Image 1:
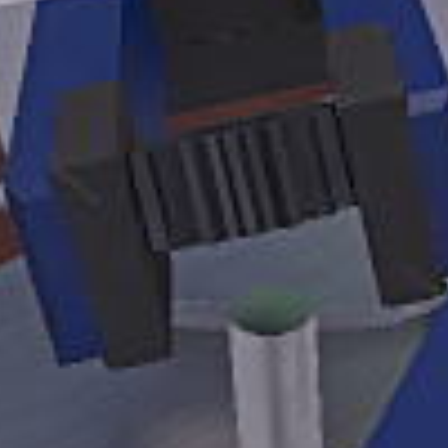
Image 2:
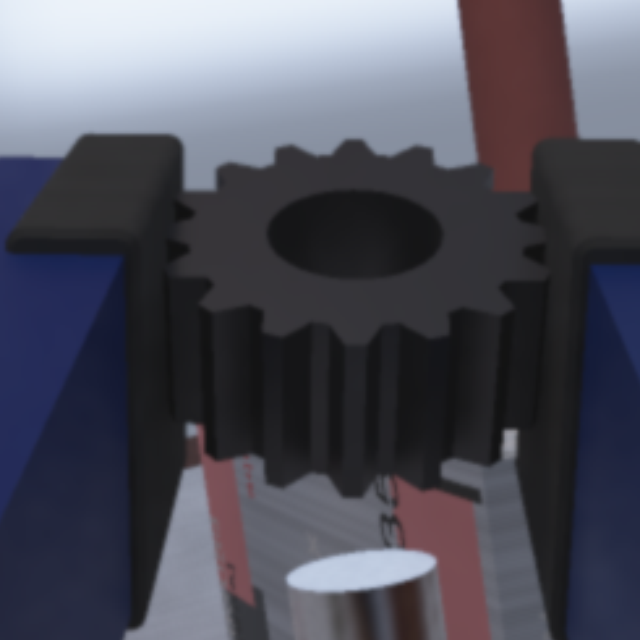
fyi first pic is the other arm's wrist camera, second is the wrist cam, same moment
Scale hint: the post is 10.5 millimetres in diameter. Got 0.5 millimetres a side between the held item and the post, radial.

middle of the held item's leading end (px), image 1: [254, 223]
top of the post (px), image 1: [271, 310]
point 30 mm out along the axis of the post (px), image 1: [255, 96]
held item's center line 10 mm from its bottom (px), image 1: [234, 140]
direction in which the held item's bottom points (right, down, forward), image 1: [0.21, 0.95, 0.21]
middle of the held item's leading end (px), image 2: [351, 378]
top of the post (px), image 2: [360, 569]
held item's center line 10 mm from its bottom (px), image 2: [354, 255]
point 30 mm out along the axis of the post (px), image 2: [300, 143]
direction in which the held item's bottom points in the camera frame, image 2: [0.04, 0.83, 0.55]
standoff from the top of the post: 1.3 cm
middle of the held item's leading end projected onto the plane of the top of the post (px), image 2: [377, 565]
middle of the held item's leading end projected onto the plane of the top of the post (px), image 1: [261, 315]

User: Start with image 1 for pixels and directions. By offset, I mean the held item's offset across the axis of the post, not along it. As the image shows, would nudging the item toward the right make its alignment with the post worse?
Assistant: No

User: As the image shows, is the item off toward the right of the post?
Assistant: No

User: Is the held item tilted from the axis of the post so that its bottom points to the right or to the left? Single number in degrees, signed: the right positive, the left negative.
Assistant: 9

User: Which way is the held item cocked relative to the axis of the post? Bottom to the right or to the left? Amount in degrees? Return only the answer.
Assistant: 9° right

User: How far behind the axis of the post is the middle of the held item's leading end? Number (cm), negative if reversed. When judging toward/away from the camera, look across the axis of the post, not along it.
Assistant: -0.1

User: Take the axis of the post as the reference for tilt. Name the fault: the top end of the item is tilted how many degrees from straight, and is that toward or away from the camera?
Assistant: 27 degrees away from the camera

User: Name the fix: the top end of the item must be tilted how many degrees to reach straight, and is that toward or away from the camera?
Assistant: 27 degrees toward the camera

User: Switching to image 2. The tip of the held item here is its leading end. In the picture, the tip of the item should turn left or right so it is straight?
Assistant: right

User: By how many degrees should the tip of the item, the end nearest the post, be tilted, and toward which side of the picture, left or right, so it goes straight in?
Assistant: 7° to the right

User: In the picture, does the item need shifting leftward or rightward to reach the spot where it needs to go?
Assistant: It needs shifting leftward.

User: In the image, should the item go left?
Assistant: Yes
